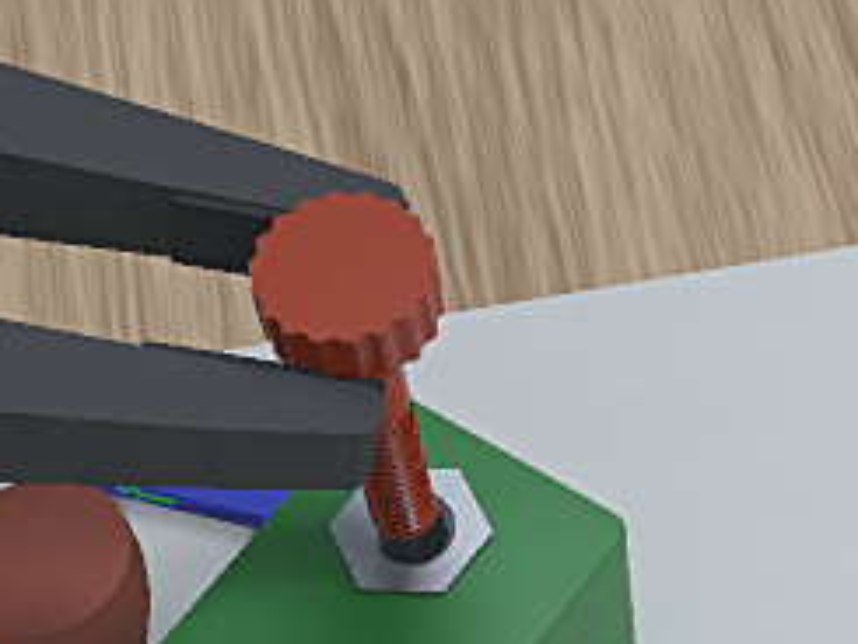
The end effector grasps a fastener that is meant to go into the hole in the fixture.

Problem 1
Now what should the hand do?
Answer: It's lined up and straight, so guide it straight in.

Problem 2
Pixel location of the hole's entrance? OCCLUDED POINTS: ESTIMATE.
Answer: (410, 528)

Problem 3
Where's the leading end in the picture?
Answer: (403, 513)

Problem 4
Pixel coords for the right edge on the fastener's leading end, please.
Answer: (435, 505)

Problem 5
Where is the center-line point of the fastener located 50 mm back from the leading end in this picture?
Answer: (352, 308)

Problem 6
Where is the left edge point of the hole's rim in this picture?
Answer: (374, 536)

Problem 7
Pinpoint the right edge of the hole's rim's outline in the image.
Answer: (445, 519)

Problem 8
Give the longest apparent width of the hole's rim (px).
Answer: 73 px

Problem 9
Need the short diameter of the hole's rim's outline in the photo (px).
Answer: 61 px

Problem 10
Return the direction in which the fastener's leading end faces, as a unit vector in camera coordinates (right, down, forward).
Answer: [0.04, 0.46, 0.89]

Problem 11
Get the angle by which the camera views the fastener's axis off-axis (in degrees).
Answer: 33°

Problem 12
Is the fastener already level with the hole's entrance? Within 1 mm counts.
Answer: No

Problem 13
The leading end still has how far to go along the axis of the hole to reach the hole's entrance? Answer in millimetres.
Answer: 4 mm

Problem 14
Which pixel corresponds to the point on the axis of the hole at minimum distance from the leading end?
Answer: (406, 513)

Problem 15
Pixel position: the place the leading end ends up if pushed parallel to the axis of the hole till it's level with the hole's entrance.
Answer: (407, 528)
